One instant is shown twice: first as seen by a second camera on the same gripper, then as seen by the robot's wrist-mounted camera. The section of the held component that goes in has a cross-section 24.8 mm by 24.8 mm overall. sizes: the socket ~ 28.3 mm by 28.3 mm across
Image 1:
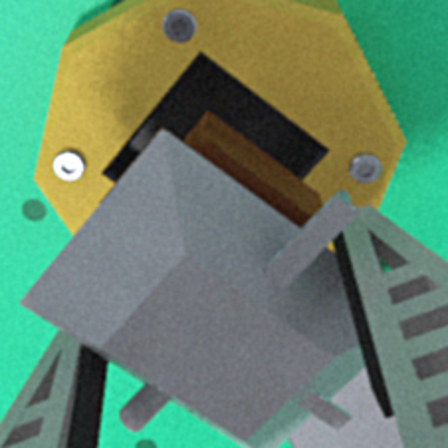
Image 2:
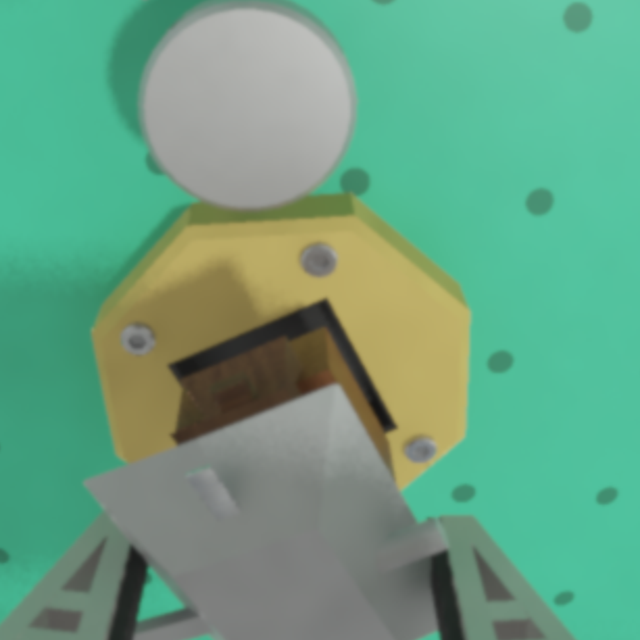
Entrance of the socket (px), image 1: (214,162)
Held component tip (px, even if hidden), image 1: (219,200)
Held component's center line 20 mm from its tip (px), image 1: (218,259)
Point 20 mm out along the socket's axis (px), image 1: (212,212)
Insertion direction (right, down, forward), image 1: [0.04, -0.44, 0.90]
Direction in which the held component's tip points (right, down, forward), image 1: [0.04, -0.44, 0.90]
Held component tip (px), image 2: (288,411)
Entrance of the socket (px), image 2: (285,398)
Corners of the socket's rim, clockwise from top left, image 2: (173,366), (324,302), (392,427), (250,481)
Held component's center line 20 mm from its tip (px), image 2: (289,491)
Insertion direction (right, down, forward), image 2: [-0.01, -0.34, 0.94]
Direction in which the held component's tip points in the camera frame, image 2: [-0.01, -0.34, 0.94]
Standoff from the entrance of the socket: 8.8 mm
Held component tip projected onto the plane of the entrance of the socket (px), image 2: (288,381)
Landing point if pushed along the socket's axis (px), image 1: (220,179)
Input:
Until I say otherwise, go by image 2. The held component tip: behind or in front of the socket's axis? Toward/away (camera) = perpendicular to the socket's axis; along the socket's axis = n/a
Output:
In front
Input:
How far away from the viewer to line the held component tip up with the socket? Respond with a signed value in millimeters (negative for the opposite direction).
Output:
3.6
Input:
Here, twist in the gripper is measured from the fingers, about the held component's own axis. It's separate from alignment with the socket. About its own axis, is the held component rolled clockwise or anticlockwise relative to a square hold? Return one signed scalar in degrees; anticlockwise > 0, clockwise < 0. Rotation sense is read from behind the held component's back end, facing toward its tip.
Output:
27
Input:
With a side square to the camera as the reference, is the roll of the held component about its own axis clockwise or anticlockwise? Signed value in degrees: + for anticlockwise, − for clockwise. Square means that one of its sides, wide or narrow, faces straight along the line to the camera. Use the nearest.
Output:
26
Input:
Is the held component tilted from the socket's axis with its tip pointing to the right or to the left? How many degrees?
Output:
0 degrees
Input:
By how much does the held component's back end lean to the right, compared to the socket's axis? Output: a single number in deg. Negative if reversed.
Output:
0
